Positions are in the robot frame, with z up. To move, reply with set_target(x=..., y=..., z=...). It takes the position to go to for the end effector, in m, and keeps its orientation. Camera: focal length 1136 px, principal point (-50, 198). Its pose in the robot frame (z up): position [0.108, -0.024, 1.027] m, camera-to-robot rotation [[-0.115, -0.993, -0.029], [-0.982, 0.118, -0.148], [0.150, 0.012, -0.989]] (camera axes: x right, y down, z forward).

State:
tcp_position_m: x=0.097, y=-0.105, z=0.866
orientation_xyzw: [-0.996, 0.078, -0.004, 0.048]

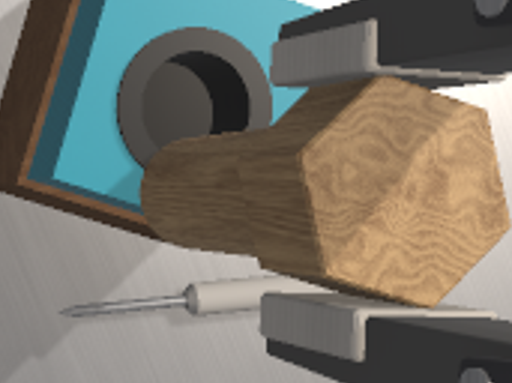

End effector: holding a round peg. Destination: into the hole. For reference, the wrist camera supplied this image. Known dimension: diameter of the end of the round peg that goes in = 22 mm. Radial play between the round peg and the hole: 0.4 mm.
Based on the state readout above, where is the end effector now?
x=0.097, y=-0.105, z=0.866
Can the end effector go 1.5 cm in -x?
set_target(x=0.082, y=-0.105, z=0.866)
